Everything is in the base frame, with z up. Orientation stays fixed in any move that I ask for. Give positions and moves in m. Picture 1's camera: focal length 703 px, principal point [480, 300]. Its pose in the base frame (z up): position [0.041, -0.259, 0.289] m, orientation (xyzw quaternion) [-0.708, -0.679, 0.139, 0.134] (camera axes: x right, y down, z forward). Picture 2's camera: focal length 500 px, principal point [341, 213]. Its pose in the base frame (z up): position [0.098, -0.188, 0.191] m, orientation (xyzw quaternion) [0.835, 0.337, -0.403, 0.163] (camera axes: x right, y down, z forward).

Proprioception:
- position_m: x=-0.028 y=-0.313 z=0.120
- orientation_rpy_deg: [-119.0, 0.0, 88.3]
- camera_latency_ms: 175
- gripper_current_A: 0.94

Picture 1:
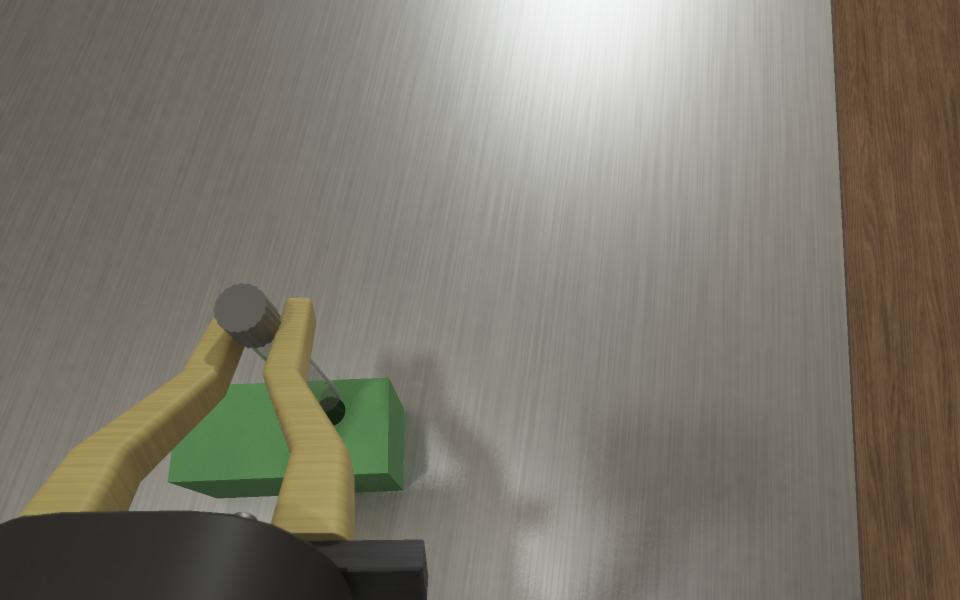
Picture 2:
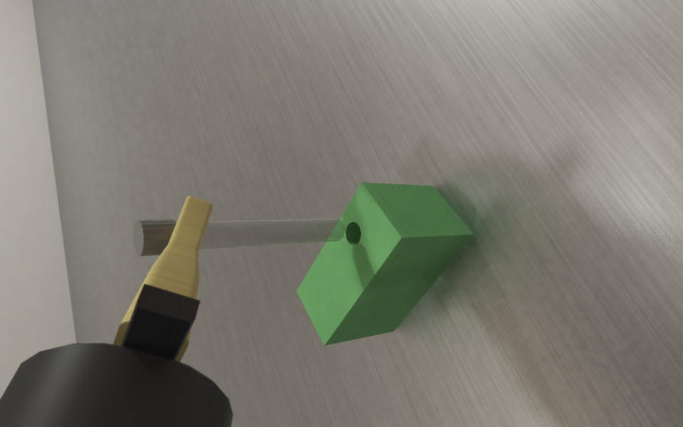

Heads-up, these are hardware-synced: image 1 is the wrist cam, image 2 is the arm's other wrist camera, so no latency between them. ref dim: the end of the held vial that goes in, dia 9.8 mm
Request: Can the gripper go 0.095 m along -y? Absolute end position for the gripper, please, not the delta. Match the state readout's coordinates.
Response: x=-0.028 y=-0.408 z=0.120
